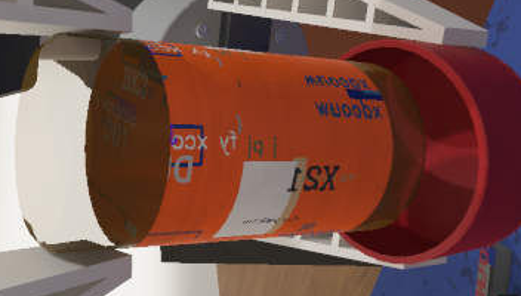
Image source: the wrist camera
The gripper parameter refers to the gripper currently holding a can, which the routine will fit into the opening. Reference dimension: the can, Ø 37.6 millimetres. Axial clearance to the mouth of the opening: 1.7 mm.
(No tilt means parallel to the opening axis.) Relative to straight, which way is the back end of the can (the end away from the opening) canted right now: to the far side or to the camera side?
Far side
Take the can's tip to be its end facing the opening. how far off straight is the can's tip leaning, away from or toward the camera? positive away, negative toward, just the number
-4°
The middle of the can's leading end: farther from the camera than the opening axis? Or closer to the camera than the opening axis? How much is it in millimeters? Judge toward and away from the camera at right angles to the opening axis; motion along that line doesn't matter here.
farther, 3 mm
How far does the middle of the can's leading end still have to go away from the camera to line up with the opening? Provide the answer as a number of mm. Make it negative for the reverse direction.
-3
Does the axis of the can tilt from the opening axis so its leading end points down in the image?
yes
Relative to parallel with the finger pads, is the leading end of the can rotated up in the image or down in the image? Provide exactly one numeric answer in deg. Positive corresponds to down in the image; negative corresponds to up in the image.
+3
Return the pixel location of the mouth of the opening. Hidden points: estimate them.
x=381, y=150
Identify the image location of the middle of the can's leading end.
x=363, y=145
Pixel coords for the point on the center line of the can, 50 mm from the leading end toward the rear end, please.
x=170, y=142
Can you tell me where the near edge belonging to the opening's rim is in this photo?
x=477, y=143
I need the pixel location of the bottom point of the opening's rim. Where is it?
x=393, y=256
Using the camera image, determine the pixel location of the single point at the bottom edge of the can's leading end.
x=368, y=220
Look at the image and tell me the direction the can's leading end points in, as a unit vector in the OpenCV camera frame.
[0.87, 0.06, 0.49]
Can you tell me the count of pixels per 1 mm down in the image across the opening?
4.5
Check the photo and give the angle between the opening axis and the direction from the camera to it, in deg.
39 degrees
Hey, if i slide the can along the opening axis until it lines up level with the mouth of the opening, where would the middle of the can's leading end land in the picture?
x=368, y=145
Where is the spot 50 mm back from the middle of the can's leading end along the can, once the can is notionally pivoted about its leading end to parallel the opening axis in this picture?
x=180, y=158
